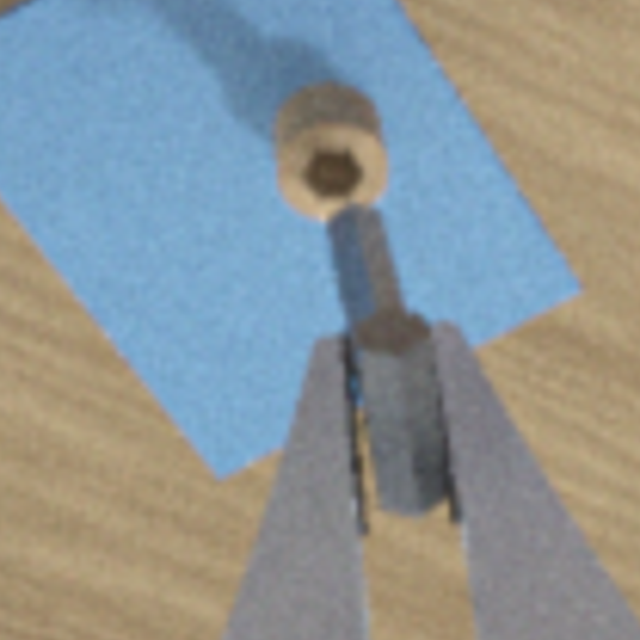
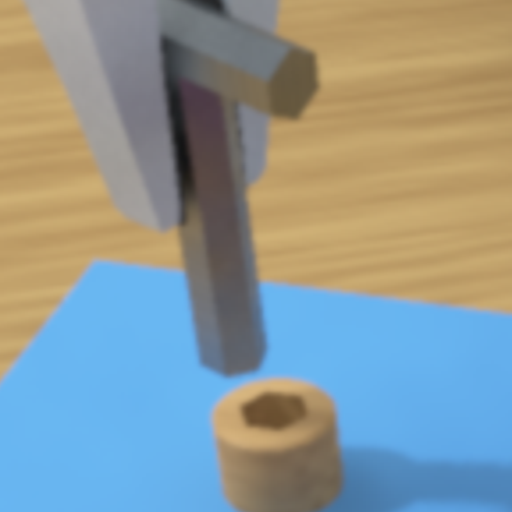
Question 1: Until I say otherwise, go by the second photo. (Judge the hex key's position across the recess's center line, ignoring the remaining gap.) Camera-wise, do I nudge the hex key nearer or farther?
nearer
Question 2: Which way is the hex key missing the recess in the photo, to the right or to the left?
It's missing it to the left.
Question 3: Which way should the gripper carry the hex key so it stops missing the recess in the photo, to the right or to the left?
It should carry it to the right.
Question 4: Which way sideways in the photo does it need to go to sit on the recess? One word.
right
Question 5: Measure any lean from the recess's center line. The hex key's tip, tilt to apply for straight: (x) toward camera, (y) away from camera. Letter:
x
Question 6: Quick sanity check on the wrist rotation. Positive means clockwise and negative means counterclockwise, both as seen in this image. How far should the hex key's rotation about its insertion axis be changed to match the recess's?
-24°
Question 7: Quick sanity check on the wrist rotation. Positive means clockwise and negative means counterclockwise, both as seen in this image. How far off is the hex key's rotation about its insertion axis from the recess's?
24°
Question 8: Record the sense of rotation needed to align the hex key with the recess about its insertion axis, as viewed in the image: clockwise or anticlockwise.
anticlockwise
